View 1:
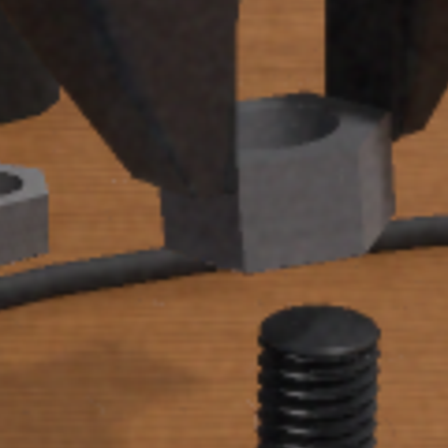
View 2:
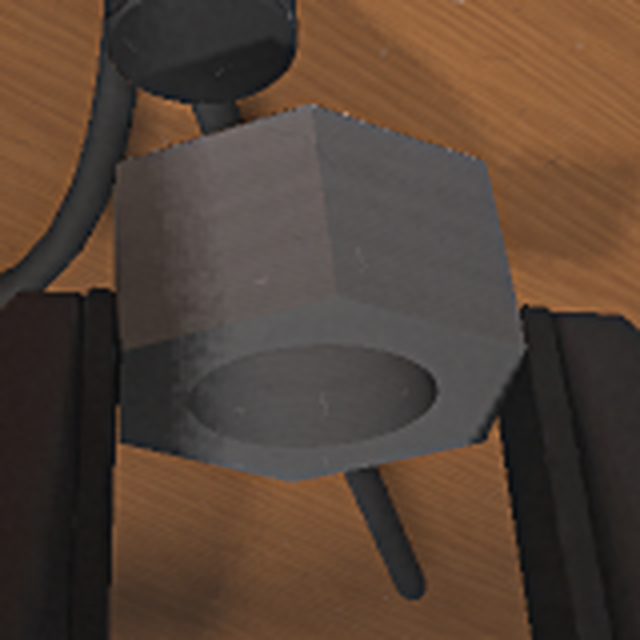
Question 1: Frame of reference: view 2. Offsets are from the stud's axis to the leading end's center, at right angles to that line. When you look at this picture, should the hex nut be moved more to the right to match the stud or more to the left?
left
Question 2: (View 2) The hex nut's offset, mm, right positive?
6.3 mm
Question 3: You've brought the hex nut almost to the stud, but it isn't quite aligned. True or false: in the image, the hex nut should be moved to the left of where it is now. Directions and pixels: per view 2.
True
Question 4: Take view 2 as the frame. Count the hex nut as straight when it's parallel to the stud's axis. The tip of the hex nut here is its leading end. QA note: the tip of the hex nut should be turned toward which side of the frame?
Right
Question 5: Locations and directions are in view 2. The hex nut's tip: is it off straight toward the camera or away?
Toward, by 5.1°.
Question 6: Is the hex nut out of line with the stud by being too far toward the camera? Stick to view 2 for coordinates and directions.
No
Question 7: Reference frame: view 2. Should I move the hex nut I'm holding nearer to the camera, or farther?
I should move it nearer.
